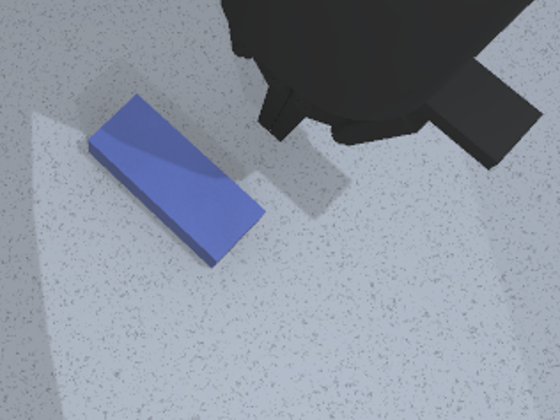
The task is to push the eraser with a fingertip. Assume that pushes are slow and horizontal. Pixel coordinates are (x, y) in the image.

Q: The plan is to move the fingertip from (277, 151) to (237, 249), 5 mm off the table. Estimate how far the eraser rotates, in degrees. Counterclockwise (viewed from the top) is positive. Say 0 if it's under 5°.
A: -28
